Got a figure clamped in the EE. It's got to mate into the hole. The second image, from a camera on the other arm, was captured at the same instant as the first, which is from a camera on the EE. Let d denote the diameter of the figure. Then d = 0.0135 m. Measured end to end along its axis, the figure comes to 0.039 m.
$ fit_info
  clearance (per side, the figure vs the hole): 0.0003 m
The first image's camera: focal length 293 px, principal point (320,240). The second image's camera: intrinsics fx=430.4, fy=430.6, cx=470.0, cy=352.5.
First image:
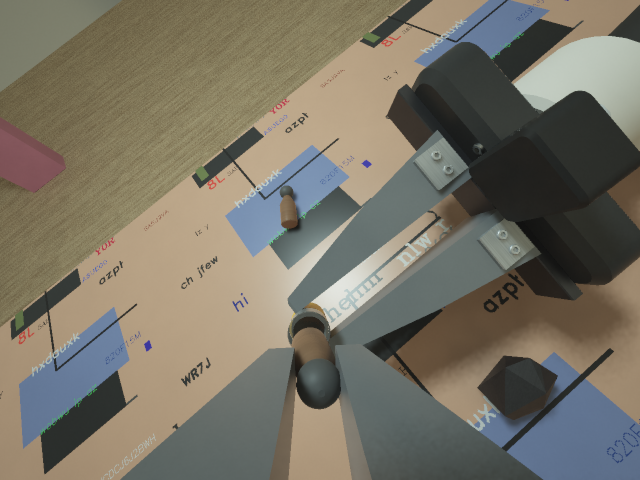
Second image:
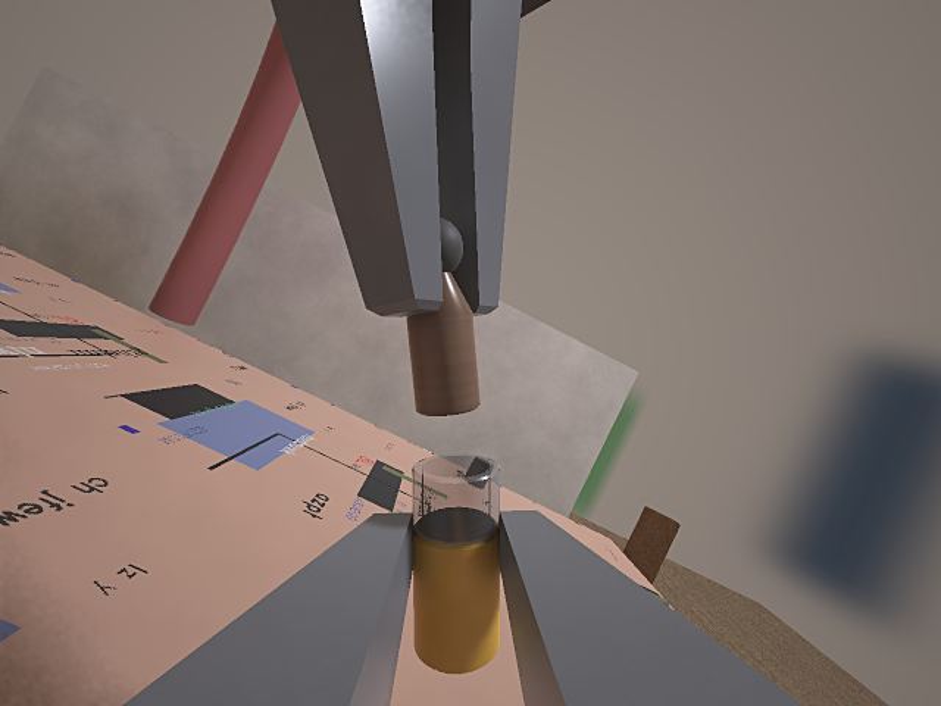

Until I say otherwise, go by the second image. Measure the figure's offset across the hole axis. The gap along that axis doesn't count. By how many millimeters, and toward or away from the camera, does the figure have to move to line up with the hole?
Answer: 1.1 mm toward the camera.

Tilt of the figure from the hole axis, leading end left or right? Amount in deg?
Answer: right, 5.0°

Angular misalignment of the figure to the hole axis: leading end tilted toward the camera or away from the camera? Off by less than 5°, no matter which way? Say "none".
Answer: none

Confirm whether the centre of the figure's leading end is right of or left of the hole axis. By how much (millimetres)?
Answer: left, 1.5 mm
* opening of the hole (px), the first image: (309,333)
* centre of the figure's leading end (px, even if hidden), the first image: (309,345)
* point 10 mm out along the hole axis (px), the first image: (309,339)
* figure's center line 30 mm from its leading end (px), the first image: (317,378)
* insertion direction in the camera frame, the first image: [-0.04, 0.11, 0.99]
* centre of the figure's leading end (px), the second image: (448,408)
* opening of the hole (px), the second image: (456,465)
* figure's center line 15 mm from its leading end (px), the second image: (441,337)
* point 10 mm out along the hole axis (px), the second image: (455,418)
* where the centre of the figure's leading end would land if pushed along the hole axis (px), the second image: (448,464)
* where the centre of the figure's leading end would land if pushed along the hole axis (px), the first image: (309,338)
